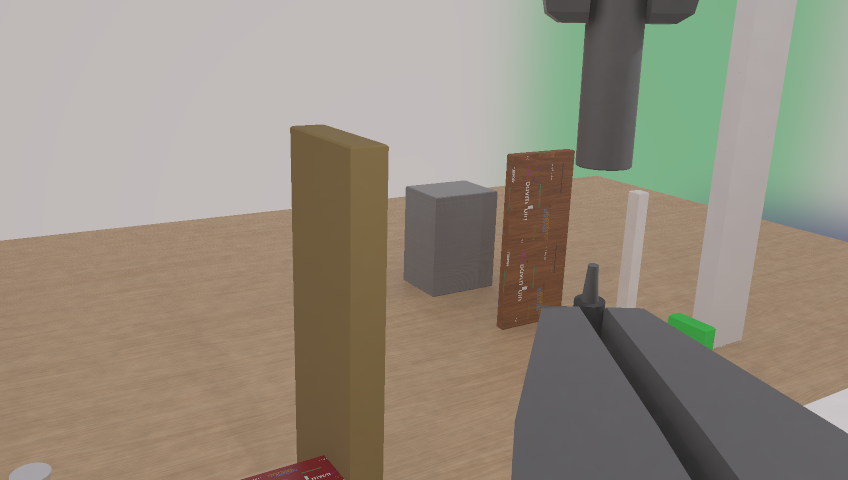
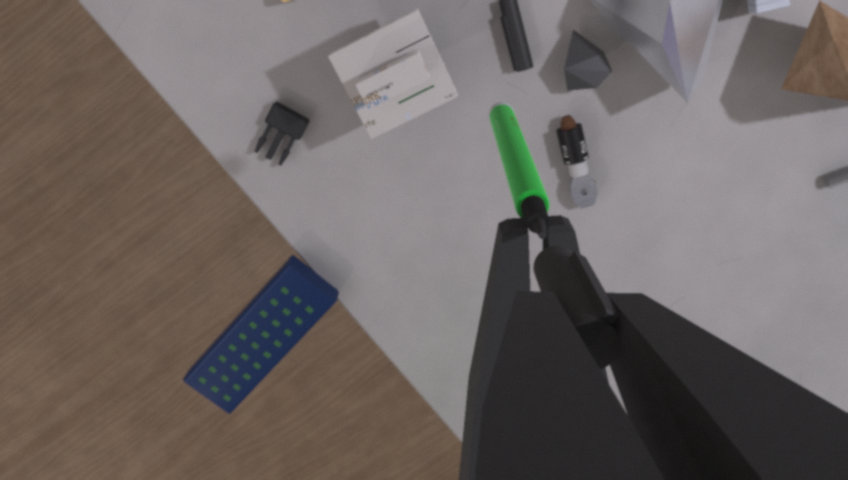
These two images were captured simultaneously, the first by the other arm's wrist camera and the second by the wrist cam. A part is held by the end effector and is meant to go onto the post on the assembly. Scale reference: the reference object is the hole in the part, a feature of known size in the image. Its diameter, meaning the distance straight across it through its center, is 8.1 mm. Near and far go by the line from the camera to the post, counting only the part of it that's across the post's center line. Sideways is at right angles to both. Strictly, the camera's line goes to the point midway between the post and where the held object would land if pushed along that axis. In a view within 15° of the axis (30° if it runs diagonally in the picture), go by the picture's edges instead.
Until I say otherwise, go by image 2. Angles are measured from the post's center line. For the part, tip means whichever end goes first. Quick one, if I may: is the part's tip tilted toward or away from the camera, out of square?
Away

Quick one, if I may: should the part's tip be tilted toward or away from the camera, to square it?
Toward

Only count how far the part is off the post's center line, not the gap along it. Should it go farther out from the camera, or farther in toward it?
Farther out from the camera, 1.3 mm.
